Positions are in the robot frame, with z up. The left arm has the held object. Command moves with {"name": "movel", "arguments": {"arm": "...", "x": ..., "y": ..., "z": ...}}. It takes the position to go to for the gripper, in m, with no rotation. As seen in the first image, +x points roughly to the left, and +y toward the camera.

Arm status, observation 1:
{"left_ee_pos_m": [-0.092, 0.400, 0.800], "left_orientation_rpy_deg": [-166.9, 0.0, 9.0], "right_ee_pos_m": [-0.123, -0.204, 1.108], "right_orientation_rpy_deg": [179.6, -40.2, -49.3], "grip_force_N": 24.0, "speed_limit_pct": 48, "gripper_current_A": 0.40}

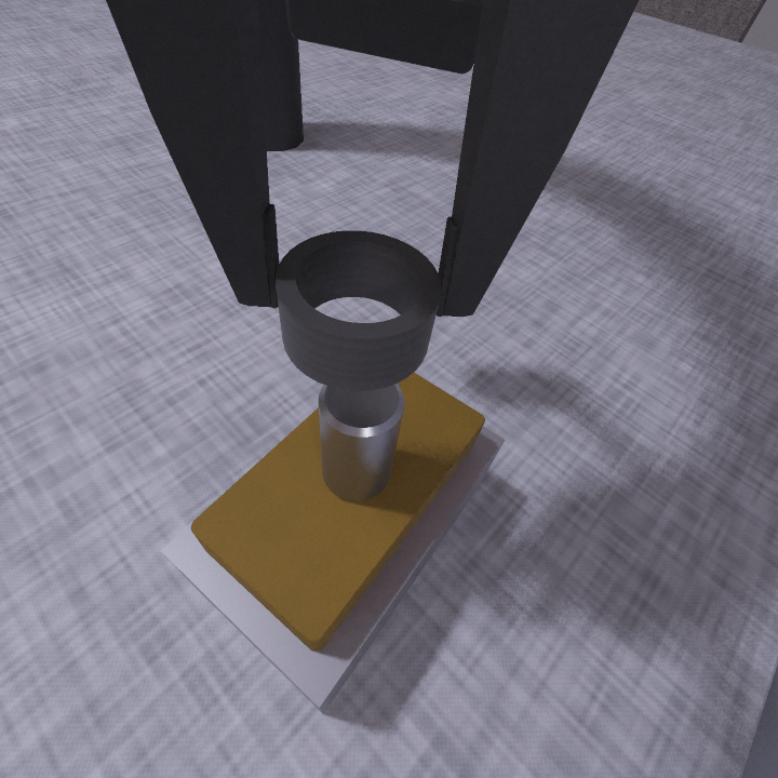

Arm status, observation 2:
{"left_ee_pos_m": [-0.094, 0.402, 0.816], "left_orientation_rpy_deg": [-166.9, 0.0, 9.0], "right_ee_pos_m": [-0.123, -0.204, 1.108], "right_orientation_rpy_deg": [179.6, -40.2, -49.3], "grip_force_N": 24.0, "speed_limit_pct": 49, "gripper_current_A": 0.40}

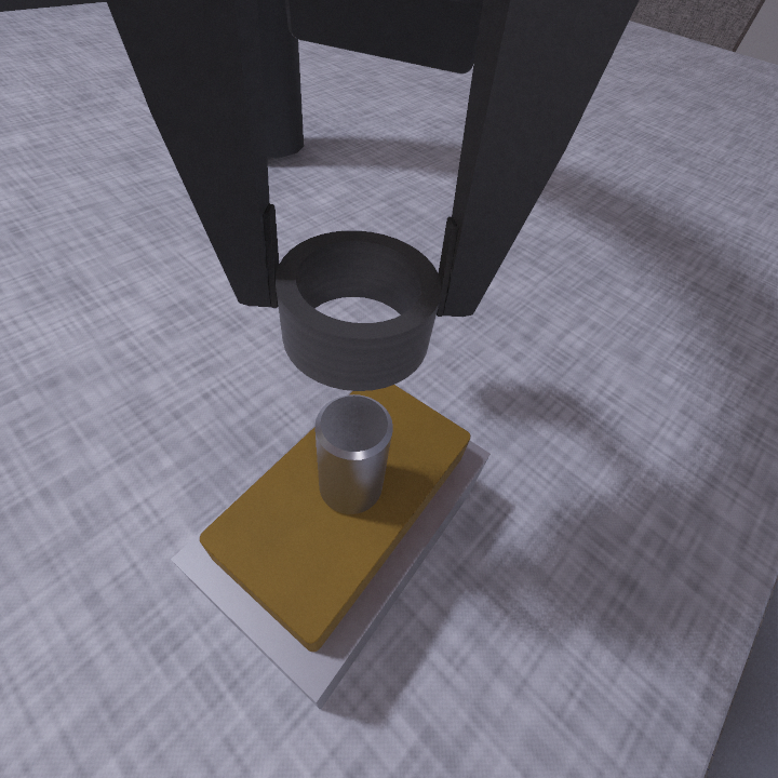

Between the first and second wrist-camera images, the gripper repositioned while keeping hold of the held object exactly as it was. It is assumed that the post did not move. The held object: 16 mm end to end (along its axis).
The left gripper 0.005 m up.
{"name": "movel", "arguments": {"arm": "left", "x": -0.094, "y": 0.402, "z": 0.821}}
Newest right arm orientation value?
[179.6, -40.2, -49.3]
